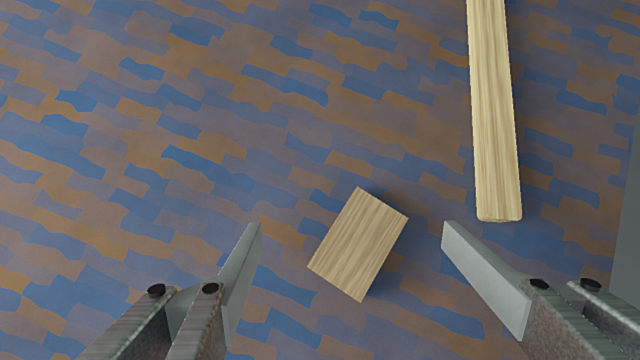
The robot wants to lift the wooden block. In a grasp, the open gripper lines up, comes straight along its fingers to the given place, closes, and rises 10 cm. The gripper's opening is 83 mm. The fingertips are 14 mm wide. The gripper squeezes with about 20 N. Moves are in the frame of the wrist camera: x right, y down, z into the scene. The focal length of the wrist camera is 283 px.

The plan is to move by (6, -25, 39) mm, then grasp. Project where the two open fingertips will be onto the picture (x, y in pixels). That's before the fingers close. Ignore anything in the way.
(285, 180) and (424, 179)

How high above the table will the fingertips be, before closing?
31 mm

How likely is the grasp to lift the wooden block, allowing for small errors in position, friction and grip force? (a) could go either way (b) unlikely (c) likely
b
